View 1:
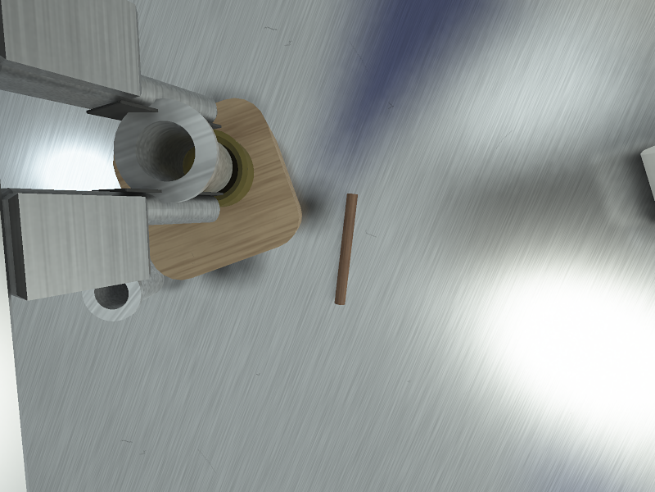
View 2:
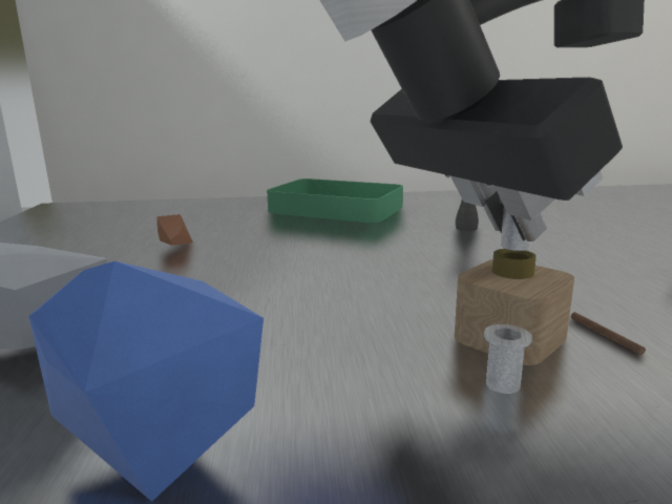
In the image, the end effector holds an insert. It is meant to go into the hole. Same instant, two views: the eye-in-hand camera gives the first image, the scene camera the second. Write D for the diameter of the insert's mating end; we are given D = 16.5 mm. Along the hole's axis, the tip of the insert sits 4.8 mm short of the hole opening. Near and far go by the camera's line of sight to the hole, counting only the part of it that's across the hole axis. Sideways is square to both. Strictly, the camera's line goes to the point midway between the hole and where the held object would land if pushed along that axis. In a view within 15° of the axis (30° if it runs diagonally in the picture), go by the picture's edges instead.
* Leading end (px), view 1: (204, 166)
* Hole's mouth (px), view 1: (209, 168)
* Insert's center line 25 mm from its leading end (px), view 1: (171, 153)
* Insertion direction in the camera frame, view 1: [-0.03, -0.10, 0.99]
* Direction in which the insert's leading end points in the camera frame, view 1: [-0.03, -0.10, 0.99]
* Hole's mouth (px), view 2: (514, 254)
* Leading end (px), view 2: (515, 246)
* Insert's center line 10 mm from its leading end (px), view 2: (516, 229)
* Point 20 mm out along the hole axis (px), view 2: (517, 221)
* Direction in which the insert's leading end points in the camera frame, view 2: [0.01, 0.95, 0.30]
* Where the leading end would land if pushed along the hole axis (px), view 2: (514, 254)
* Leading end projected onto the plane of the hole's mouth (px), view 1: (209, 168)
